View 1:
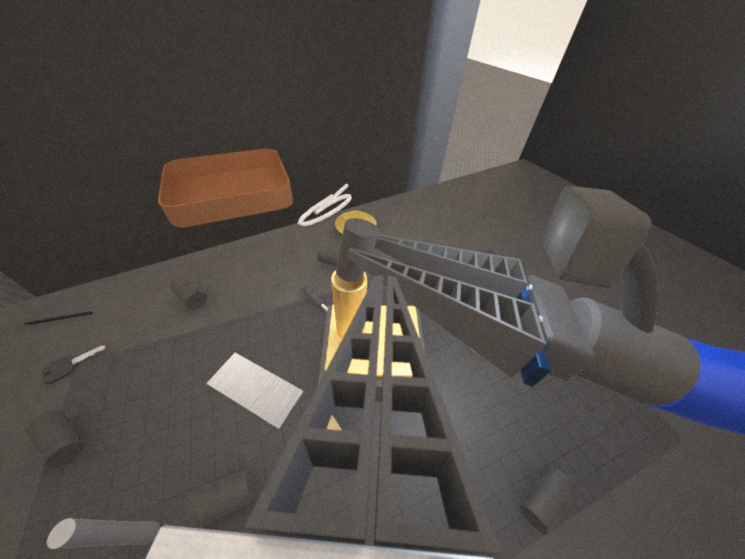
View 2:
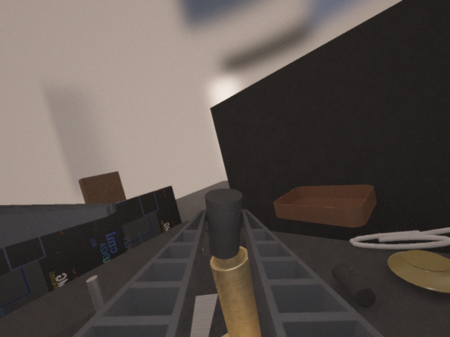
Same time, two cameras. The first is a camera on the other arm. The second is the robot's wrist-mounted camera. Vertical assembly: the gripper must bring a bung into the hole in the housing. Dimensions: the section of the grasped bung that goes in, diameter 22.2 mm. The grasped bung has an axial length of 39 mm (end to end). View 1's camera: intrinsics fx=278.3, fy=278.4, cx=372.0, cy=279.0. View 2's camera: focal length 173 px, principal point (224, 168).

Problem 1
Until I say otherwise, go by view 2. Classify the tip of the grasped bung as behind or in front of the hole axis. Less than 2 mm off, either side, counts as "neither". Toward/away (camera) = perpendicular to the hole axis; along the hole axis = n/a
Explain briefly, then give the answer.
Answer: View 2: leading end at (224, 248), hole at (229, 256)
View 1: leading end at (349, 273), hole at (349, 277)
Let g be the gap along the axis, d the offset away from view 2's camera, and s the offset to the right in view 2
s ≈ -1.6 mm
In view 2 it looks 5.7 mm out along the axis: 0.86 g + 0.5 d = 5.7
In view 1 it looks 0.1 mm across the axis (right is positive): -0.96 d + 0.26 s = 0.1
Solving: g = 6.9 mm, d = -0.5 mm
Final answer: neither
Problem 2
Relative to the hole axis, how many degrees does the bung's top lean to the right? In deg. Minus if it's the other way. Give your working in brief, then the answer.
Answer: Leading end at (224, 248)
30 mm back along its center line: (223, 207)
If it were straight, that would be at (213, 206)
The difference has a component of 9.3 px to the right
At about 1.54 px/mm, that's 9.3 / 1.54 = 6.0 mm
Its top leans asin(6.0 / 30) = 12° that way, so its leading end points to the left
Final answer: 12
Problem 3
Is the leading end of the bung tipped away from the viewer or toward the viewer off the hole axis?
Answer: Away
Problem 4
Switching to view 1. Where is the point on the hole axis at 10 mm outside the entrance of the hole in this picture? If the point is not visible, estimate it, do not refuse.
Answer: (348, 268)
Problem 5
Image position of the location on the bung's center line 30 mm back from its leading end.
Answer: (359, 238)
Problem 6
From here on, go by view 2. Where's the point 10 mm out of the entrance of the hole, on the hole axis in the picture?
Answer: (225, 242)
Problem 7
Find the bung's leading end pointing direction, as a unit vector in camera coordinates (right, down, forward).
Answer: [0.01, 0.97, 0.24]
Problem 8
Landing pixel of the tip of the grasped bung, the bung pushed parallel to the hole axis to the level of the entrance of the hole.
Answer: (226, 257)
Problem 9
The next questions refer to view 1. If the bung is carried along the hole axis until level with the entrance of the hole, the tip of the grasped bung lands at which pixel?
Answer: (349, 279)
